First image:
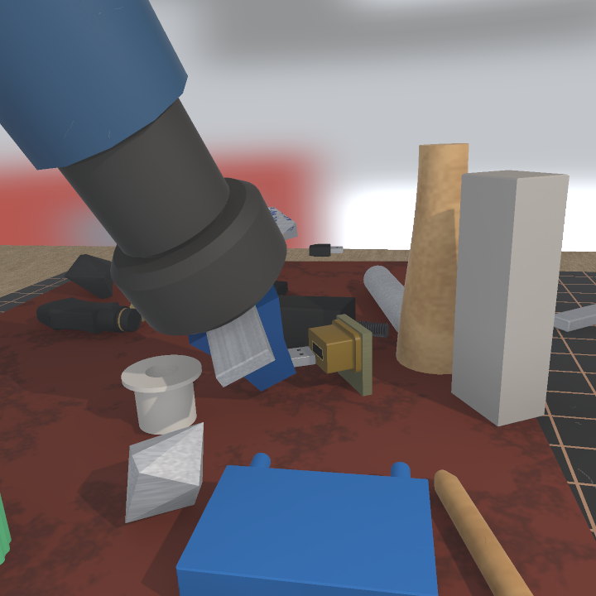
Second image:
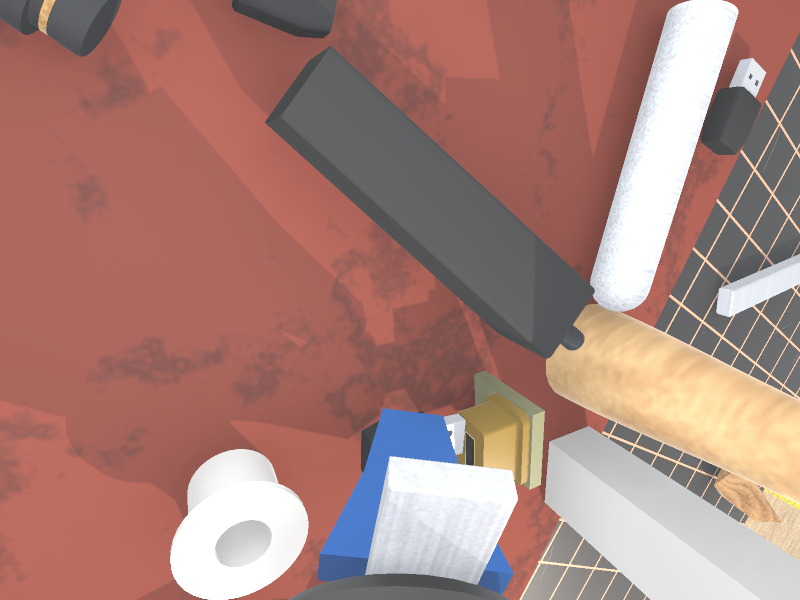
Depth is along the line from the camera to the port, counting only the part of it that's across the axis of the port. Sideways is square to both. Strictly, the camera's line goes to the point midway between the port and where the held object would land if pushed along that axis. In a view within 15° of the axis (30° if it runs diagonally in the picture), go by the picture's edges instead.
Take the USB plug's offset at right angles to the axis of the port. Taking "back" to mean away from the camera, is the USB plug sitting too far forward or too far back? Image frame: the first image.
too far back
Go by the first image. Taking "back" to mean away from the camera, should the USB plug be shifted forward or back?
forward
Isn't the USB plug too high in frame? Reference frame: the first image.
No
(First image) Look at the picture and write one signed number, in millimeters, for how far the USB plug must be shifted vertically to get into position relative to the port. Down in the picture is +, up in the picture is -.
-1.6 mm
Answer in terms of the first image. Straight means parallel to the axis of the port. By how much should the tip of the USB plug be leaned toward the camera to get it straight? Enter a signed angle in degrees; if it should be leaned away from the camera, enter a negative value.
-6°
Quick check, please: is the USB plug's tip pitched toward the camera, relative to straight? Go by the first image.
Yes
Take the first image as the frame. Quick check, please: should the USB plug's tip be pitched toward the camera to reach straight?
No
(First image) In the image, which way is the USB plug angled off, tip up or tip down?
Tip down
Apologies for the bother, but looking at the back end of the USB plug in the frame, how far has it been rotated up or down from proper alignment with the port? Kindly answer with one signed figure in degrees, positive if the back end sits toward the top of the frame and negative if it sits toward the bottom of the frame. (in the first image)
+3°
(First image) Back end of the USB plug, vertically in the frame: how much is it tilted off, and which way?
3°, up
